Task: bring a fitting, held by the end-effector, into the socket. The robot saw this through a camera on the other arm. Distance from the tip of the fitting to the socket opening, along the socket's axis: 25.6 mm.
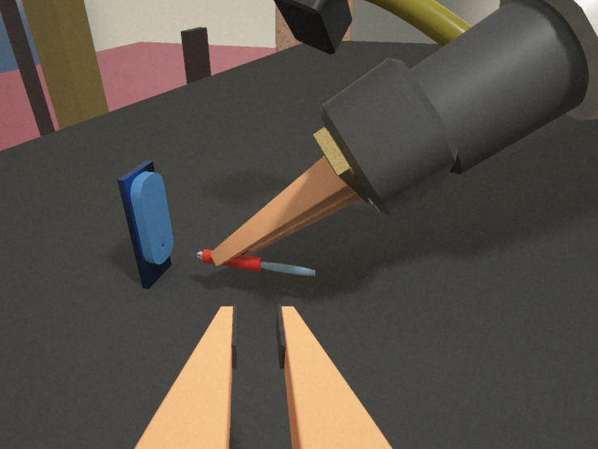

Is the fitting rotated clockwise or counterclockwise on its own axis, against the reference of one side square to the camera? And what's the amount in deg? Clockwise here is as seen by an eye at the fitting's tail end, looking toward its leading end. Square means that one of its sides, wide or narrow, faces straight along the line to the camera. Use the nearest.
Unclear from this view: somewhere between 5.0° counterclockwise and 88.0° counterclockwise. A closer look or another angle would help.
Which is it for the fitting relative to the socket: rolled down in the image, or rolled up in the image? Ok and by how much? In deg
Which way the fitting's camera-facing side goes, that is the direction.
Unclear from this view: somewhere between 37.0° up and 46.0° down. I'd look again from closer, or from another side.
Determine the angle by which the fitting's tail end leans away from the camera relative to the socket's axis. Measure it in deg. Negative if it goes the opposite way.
+1.7
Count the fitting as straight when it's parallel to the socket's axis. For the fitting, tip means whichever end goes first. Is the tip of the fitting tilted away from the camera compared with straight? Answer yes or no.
no
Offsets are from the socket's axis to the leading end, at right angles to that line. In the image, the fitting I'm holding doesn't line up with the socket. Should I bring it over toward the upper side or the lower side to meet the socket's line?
upper
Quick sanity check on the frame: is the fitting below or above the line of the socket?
Below
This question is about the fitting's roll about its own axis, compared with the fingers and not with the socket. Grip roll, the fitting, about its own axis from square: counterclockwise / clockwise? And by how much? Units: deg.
Hard to tell from this view: probably between 18.0° clockwise and 65.0° counterclockwise. A closer look or another angle would help.
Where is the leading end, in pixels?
(197, 254)
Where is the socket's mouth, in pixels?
(163, 245)
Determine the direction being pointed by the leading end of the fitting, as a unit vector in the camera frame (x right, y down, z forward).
[-0.94, -0.15, 0.32]
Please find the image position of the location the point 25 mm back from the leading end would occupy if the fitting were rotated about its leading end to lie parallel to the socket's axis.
(233, 261)
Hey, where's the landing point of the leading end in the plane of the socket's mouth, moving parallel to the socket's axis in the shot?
(162, 247)
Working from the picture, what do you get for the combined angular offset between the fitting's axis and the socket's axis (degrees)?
2.7
